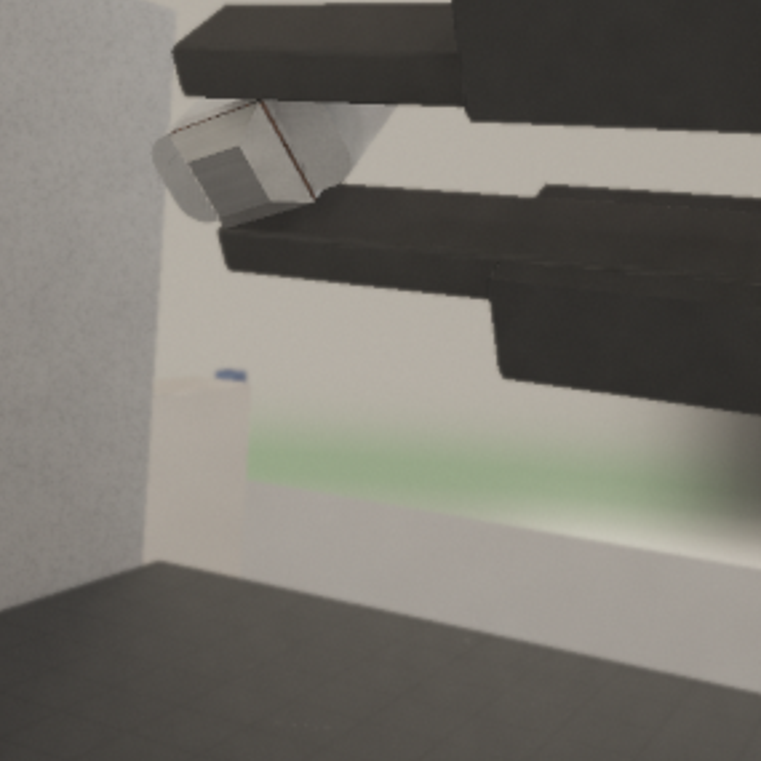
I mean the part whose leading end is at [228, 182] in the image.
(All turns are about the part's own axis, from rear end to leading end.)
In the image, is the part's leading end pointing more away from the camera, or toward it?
toward
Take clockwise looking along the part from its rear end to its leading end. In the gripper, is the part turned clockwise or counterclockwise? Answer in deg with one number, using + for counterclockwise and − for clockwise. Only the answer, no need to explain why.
-18.7
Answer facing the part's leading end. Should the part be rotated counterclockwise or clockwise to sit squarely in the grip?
clockwise
